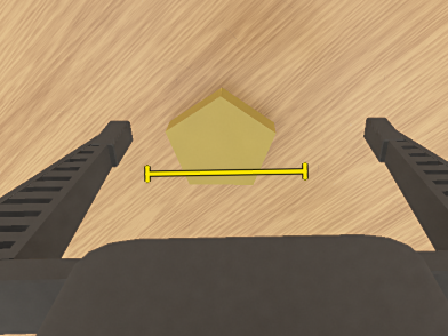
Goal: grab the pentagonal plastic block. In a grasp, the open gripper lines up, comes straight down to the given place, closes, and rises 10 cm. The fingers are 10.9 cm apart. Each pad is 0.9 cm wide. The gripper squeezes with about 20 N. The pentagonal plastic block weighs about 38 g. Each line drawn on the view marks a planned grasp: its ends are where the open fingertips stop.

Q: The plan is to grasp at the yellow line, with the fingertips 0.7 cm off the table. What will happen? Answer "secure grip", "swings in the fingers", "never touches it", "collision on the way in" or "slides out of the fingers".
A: secure grip
